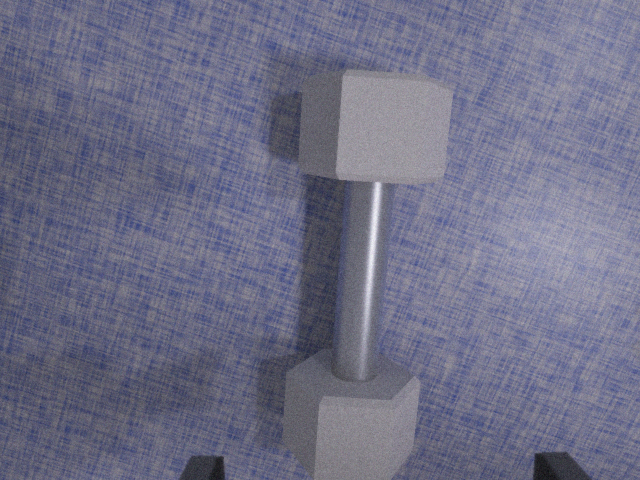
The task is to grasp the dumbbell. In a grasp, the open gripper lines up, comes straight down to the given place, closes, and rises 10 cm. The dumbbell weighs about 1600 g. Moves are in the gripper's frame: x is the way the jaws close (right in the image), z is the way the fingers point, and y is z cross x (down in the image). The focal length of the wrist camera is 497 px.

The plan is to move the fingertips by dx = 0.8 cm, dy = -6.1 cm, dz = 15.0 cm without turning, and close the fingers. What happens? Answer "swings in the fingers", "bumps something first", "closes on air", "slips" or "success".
bumps something first

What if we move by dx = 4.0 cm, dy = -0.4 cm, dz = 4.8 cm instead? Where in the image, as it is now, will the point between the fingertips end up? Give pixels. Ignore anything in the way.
(493, 358)

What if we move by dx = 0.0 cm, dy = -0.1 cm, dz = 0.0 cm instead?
(378, 472)

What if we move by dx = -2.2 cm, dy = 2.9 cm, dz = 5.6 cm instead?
(294, 443)

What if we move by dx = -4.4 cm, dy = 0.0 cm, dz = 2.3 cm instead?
(195, 422)

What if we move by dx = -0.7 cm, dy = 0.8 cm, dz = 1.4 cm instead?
(341, 472)

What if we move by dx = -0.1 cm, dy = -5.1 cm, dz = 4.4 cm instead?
(360, 209)
